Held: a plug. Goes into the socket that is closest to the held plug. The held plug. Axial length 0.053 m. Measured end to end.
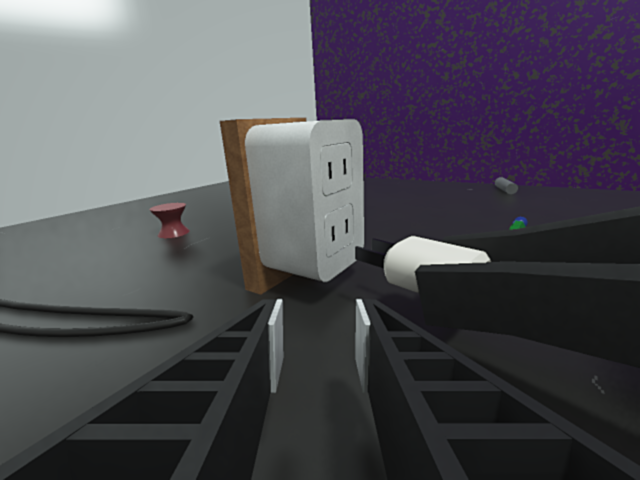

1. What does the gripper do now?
Tilt the plug's tail end 4° toward the top of the picture and 10° further from the camera, pivoting on its tip. Shift the plug 7 mm toward the top of the picture and 3 mm nearer to the camera. Then slide it straight in.
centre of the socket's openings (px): [340, 229]
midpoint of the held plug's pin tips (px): [364, 248]
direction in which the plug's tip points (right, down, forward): [-0.70, -0.21, 0.68]
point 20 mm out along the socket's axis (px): [378, 235]
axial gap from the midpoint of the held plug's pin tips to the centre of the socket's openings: 13 mm
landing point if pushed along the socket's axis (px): [341, 244]
